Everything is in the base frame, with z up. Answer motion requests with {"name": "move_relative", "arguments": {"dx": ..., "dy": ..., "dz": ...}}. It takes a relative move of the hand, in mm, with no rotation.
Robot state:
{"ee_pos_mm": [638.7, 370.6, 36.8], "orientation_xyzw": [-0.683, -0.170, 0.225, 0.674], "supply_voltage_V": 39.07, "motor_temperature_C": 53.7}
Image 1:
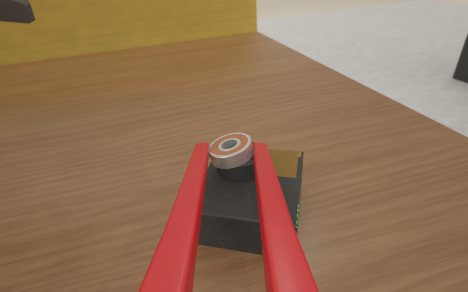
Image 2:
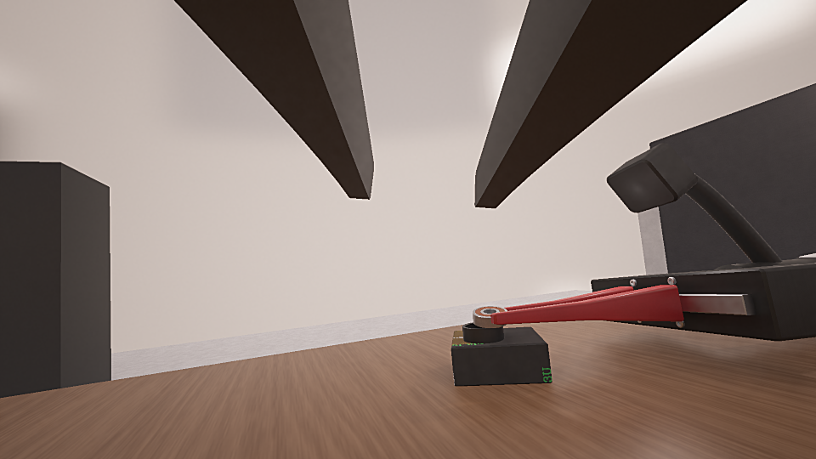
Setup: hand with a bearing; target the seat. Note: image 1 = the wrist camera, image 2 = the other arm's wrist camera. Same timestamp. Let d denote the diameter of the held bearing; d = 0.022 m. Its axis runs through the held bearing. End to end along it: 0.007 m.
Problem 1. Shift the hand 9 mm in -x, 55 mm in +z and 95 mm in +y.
{"name": "move_relative", "arguments": {"dx": -9.0, "dy": 95.0, "dz": 55.0}}
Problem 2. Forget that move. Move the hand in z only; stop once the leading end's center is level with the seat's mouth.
{"name": "move_relative", "arguments": {"dx": 0.0, "dy": 0.0, "dz": -2.3}}
